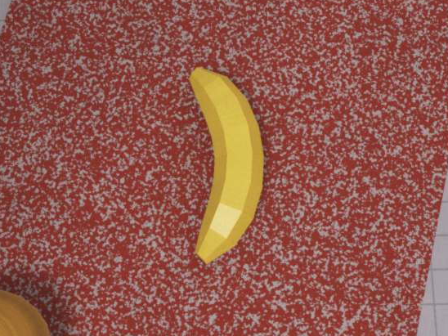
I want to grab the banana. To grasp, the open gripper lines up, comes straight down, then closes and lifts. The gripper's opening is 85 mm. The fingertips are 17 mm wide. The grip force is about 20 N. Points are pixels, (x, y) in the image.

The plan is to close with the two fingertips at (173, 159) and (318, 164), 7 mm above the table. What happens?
It's held firmly, and lifts cleanly.
